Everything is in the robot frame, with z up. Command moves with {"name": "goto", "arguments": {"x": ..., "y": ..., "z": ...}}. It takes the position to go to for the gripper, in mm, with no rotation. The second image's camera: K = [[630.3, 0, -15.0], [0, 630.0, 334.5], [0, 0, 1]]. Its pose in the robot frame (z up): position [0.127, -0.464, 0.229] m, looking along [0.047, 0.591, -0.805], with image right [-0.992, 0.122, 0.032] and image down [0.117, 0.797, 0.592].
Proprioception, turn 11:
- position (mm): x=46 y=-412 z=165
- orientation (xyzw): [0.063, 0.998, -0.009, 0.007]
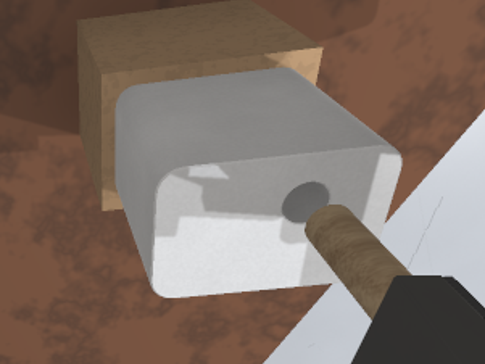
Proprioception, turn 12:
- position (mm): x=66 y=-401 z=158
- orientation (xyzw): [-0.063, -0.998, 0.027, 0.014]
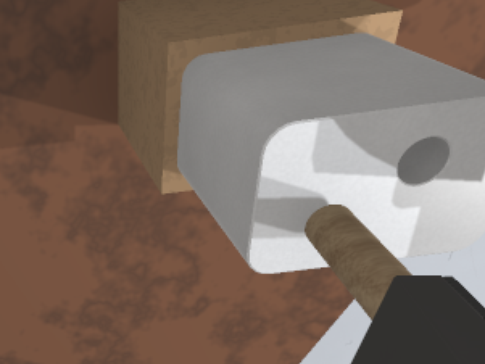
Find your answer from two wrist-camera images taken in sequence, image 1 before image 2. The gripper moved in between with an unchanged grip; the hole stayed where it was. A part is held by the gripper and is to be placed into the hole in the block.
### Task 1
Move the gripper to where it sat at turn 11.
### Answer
{"name": "goto", "arguments": {"x": 46, "y": -412, "z": 165}}
